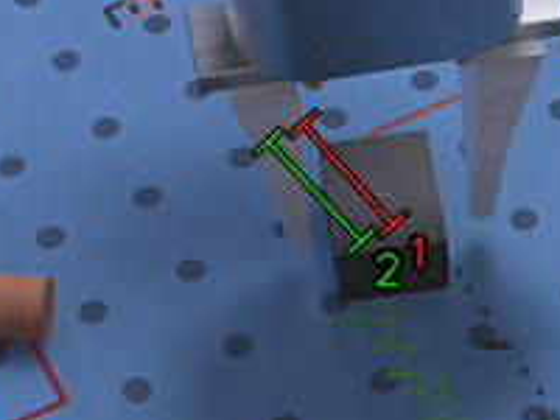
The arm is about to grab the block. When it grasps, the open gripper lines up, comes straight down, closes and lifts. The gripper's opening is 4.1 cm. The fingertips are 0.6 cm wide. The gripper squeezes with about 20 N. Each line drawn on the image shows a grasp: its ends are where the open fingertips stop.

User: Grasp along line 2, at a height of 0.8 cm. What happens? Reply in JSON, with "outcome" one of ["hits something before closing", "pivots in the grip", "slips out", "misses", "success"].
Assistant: {"outcome": "hits something before closing"}
